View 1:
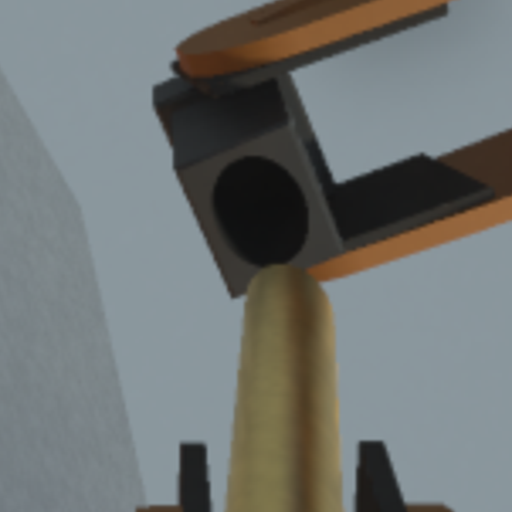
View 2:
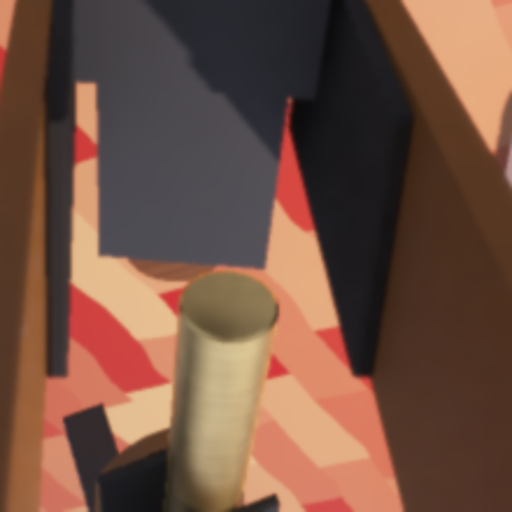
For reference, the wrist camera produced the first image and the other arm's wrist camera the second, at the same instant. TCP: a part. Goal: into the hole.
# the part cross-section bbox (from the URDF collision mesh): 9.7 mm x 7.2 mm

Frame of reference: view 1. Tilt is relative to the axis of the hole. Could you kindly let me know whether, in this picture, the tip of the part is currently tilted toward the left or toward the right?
The tip is tilted toward the right.
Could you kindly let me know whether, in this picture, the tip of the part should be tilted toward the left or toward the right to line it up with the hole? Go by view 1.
The tip should be tilted toward the left.
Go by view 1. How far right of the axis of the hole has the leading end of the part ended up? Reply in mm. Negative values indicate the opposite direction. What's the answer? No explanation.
+0.6
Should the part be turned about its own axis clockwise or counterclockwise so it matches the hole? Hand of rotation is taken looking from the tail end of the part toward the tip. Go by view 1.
Counterclockwise
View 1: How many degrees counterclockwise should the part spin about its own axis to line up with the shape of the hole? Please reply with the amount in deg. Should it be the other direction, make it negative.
+3
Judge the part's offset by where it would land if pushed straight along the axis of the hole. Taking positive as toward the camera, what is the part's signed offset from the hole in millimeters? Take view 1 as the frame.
-4.8 mm
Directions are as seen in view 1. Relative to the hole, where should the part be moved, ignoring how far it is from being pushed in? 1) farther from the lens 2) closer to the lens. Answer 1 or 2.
2
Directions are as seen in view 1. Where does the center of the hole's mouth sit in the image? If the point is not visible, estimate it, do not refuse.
[260, 212]
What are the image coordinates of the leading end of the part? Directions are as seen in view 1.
[289, 314]
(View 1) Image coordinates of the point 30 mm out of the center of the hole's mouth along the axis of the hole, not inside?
[285, 330]
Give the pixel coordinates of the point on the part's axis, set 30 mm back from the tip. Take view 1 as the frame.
[285, 488]
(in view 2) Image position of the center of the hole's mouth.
[183, 207]
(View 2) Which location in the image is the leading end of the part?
[229, 304]
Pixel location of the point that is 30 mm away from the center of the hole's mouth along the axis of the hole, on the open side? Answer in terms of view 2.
[173, 387]
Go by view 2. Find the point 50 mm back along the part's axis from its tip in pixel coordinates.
[203, 495]
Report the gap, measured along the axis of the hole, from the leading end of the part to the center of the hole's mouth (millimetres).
14.6 mm
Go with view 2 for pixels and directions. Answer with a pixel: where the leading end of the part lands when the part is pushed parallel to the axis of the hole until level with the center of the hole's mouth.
[239, 208]
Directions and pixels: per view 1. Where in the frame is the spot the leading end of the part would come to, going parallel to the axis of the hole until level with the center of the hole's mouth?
[277, 260]
